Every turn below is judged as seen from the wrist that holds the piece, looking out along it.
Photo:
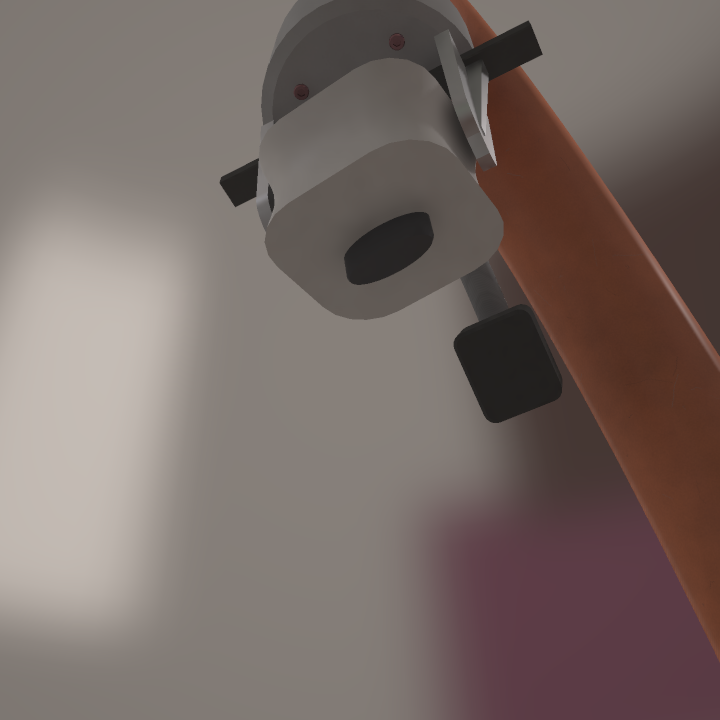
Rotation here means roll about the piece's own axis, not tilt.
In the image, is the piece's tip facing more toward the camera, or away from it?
Toward

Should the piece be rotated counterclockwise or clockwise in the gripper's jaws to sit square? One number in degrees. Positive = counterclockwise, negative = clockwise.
8
